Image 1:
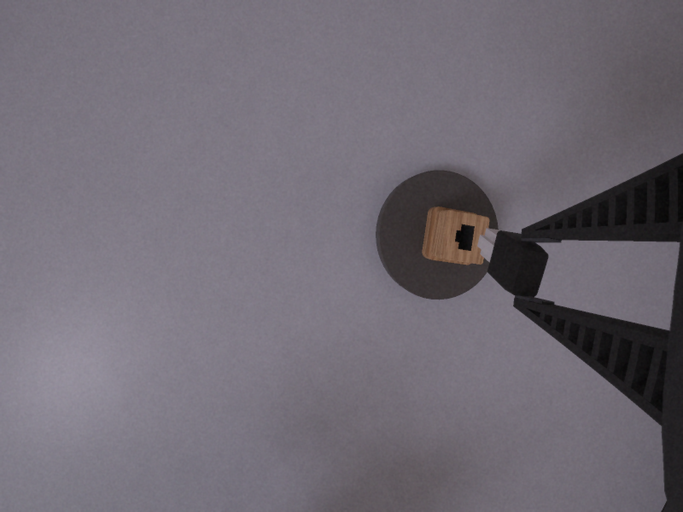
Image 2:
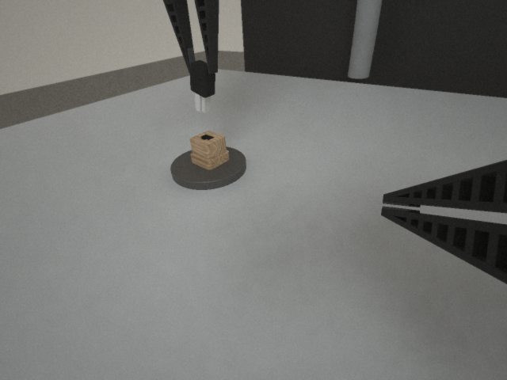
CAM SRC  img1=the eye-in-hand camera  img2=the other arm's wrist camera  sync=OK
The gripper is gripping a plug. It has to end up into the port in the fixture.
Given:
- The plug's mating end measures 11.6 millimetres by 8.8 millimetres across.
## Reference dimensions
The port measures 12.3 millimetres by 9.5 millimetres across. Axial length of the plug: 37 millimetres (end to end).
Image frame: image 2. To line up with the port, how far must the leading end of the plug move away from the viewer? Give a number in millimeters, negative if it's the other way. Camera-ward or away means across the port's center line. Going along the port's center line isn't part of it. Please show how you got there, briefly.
Image 2: tip at x=202, y=109, port at x=207, y=137
Image 1: tip at x=489, y=241, port at x=466, y=237
Let g be the gap along the axis, d the offset away from image 2's camera, and s the offset to the right in image 2
s ≈ -0.1 mm
In image 2 it looks 23.6 mm out along the axis: 0.92 g + 0.38 d = 23.6
In image 1 it looks 0.7 mm across the axis (down is positive): -0.76 d + 0.65 s = 0.7
Solving: g = 26.1 mm, d = -1.0 mm
Answer: +1.0

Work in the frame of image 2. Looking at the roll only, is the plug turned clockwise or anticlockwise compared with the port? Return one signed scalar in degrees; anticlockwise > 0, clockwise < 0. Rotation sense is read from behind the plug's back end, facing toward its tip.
+2

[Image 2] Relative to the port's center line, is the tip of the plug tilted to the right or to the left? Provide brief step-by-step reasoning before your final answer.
Tip at x=202, y=109
30 mm back along its center line: x=202, y=73
If it were straight, that would be at x=196, y=71
The difference has a component of 5.2 px to the right
At about 1.29 px/mm, that's 5.2 / 1.29 = 4.0 mm
Its back end leans asin(4.0 / 30) = 8° that way, so its tip points to the left
Answer: Left

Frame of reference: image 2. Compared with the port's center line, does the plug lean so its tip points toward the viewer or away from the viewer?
Away
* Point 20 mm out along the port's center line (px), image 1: x=485, y=239
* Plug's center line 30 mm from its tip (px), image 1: x=522, y=267
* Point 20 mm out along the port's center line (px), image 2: x=203, y=115
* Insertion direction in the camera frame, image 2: [0.05, 0.82, 0.58]
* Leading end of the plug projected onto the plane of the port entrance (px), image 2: x=207, y=137
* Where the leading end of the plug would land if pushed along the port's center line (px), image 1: x=464, y=238

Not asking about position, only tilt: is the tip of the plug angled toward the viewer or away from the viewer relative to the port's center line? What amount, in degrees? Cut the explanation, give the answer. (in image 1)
Away, 2°

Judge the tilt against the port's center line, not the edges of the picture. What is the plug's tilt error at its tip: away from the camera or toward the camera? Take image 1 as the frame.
The tip is off by 2° away from the camera.

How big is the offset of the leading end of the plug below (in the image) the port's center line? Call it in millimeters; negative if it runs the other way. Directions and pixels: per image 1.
+0.7
